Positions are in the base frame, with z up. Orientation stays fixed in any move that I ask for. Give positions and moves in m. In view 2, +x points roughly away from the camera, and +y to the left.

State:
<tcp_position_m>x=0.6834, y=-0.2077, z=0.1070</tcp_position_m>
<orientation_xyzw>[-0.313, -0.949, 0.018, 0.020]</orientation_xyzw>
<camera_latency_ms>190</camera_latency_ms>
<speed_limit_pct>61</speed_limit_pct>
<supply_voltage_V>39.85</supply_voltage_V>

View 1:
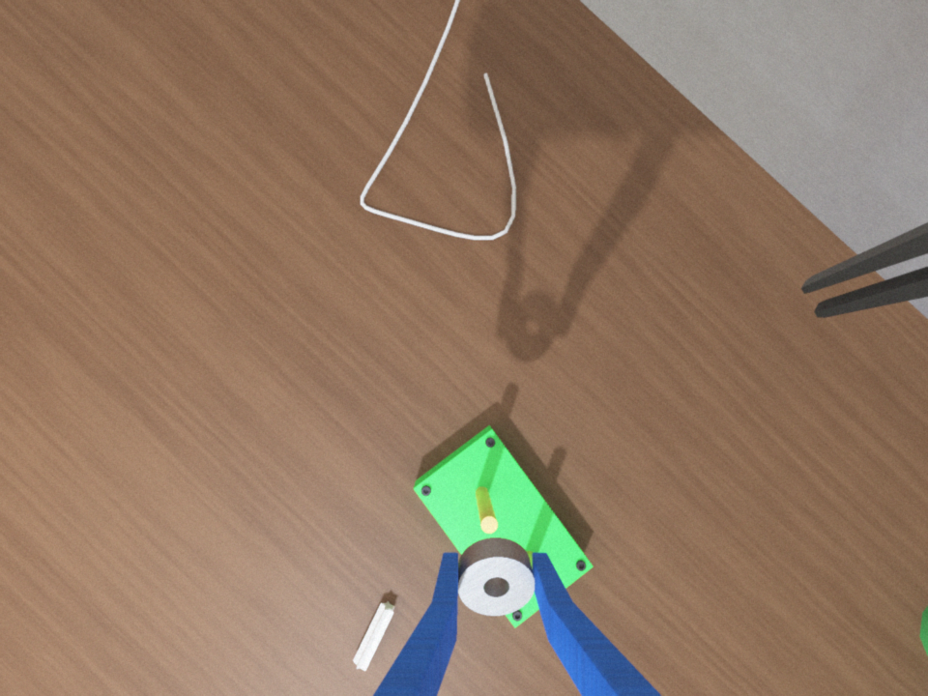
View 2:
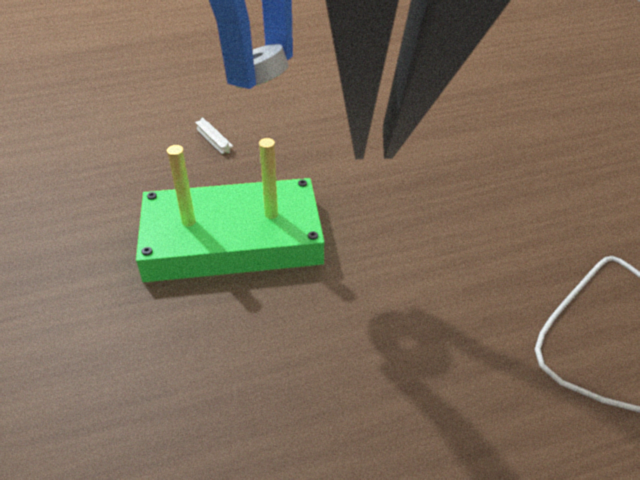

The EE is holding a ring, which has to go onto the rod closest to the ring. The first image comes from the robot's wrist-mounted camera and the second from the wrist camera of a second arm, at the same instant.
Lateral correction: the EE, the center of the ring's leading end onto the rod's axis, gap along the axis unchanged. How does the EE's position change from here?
x=-0.0020, y=-0.0003, z=0.0000

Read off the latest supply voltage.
39.85 V

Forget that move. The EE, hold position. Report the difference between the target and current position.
x=0.0000, y=0.0000, z=0.0000
